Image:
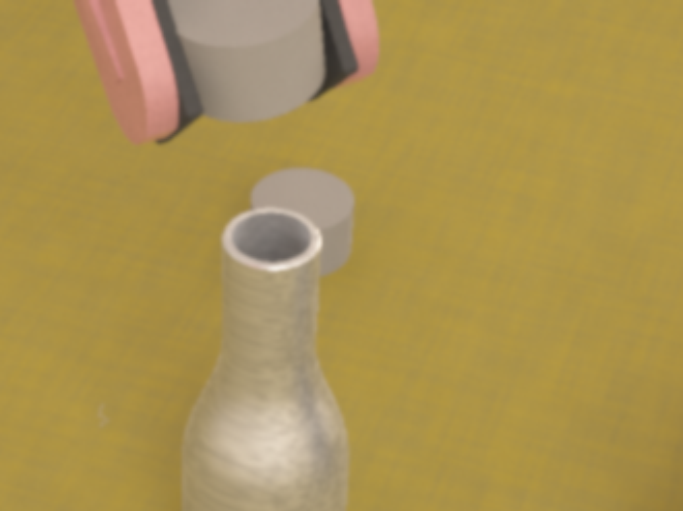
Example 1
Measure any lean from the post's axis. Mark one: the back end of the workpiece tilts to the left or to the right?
left
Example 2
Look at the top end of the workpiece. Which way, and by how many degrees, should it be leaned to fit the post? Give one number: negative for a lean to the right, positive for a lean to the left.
-6°
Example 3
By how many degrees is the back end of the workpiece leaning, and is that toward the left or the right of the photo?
6°, toward the left.
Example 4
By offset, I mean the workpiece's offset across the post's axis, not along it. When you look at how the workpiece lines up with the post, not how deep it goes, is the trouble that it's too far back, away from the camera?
Yes
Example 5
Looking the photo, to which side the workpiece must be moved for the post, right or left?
Right
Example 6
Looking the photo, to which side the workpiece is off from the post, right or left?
Left
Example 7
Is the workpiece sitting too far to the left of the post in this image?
Yes
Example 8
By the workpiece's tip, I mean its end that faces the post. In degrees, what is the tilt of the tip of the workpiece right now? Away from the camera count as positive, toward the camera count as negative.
+3°
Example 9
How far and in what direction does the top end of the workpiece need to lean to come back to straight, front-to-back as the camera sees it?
3° away from the camera
